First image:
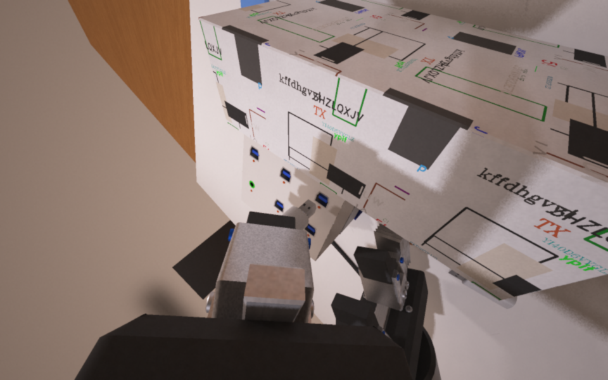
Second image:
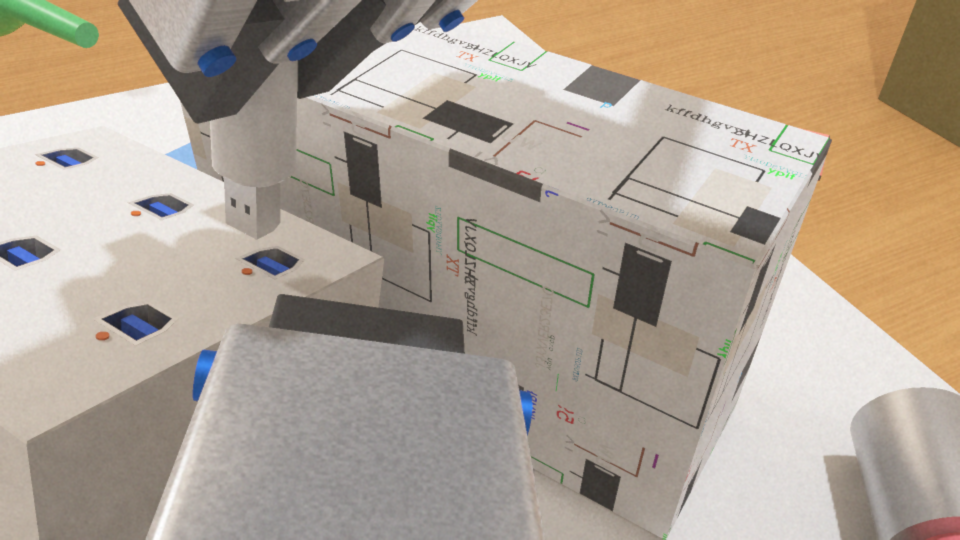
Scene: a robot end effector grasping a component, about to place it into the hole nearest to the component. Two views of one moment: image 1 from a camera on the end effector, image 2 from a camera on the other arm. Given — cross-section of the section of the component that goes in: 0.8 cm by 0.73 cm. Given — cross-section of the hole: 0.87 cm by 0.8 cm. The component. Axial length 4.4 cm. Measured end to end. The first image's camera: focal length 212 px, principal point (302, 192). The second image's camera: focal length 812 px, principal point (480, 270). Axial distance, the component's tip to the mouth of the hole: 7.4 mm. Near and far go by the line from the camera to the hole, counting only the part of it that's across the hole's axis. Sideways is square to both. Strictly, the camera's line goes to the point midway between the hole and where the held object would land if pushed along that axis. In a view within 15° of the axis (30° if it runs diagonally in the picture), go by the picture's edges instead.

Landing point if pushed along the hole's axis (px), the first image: (317, 200)
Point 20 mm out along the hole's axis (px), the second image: (277, 165)
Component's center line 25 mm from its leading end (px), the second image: (253, 101)
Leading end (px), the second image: (255, 225)
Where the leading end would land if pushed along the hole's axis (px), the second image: (254, 259)
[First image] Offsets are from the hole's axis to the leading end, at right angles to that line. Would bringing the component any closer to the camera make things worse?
No
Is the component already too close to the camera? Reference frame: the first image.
No
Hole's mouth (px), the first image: (322, 199)
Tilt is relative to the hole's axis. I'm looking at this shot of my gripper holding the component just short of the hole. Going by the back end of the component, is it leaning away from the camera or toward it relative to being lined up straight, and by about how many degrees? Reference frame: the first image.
Away from the camera, 4°
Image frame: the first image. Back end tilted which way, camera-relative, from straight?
Away from the camera.
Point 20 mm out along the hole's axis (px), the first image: (302, 215)
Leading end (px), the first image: (311, 205)
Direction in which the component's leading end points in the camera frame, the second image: [-0.14, 0.82, 0.55]
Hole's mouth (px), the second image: (273, 260)
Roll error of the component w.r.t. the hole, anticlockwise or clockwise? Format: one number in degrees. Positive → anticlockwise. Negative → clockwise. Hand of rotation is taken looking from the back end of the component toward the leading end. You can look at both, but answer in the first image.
0
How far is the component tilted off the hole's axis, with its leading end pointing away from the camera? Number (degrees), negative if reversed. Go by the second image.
5
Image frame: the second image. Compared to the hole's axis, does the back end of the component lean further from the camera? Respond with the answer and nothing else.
No
